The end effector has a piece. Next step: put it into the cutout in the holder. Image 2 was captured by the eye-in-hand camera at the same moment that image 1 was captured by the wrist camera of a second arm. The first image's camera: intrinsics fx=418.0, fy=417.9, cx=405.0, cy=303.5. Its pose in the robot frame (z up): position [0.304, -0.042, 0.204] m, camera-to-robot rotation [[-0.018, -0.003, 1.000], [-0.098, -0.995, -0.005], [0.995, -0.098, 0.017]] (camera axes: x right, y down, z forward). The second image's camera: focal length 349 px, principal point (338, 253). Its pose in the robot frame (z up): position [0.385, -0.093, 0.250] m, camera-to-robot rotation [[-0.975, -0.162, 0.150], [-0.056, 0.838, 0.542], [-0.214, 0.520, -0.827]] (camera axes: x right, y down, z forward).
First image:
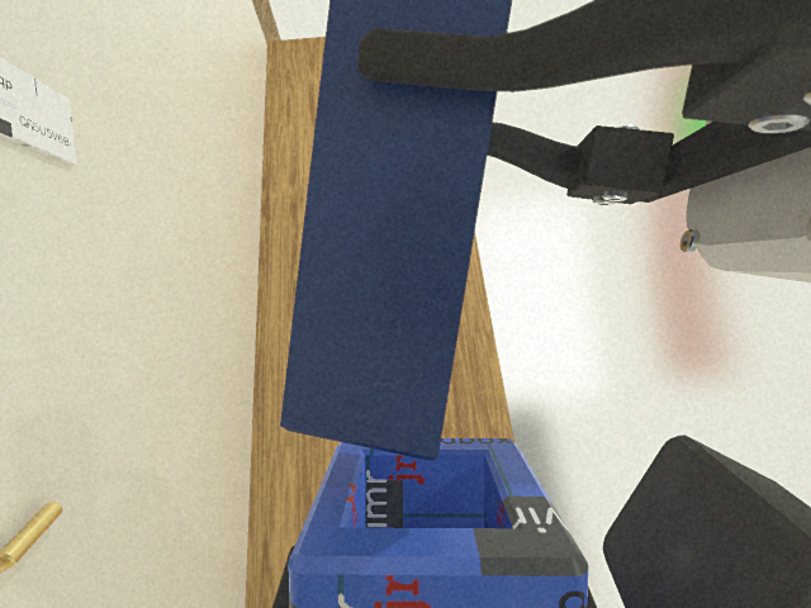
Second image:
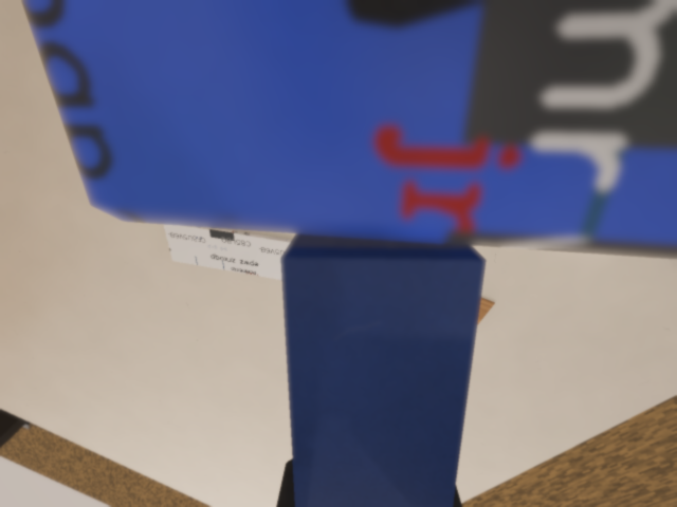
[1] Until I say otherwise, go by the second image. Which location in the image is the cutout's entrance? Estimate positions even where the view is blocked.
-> (386, 169)
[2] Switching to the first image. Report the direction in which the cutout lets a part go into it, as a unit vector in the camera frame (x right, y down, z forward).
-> [0.00, 1.00, 0.08]
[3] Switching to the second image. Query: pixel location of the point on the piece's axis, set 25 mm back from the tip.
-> (372, 352)
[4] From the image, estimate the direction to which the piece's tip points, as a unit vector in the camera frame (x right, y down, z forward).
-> [0.00, -0.95, -0.31]
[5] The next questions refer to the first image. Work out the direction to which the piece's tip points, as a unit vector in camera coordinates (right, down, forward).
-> [-0.14, 0.98, 0.11]
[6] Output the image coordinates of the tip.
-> (373, 419)
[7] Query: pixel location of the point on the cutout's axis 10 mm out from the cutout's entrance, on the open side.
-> (426, 433)
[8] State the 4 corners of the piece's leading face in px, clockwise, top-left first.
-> (288, 431), (333, 389), (439, 409), (430, 460)
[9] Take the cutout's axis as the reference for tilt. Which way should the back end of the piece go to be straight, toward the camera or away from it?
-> Away from the camera, by 2°.
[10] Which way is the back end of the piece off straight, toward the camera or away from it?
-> Toward the camera, by 2°.
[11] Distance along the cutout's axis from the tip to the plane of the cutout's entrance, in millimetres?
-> 12 mm
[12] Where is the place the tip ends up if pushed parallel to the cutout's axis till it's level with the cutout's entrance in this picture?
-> (374, 477)
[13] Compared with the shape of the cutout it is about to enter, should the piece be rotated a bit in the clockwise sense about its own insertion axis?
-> No
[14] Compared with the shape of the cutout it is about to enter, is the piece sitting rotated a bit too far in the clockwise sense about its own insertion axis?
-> Yes
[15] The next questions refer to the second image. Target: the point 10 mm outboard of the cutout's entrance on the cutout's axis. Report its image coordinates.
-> (382, 240)
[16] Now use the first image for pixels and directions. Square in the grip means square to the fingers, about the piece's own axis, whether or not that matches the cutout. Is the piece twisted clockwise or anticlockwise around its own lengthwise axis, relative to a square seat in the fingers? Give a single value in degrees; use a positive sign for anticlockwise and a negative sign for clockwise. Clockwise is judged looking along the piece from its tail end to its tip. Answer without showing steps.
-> 0
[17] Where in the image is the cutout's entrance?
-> (426, 481)
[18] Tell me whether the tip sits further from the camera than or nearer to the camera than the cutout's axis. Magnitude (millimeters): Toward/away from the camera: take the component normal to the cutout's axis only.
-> 2 mm further
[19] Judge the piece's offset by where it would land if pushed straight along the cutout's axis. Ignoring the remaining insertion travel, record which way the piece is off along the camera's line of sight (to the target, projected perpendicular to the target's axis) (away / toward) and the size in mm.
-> Away, 2 mm
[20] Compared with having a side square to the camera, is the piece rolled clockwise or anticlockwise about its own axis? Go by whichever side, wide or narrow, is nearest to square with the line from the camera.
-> clockwise
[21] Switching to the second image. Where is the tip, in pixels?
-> (376, 226)
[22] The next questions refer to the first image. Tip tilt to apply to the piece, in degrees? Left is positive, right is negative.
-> -9°
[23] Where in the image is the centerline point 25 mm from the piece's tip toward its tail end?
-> (391, 296)
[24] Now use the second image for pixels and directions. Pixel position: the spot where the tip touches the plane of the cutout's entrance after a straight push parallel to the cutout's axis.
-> (380, 153)
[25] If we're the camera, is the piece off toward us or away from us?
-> away from us
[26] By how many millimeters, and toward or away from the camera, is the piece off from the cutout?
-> 11 mm away from the camera.
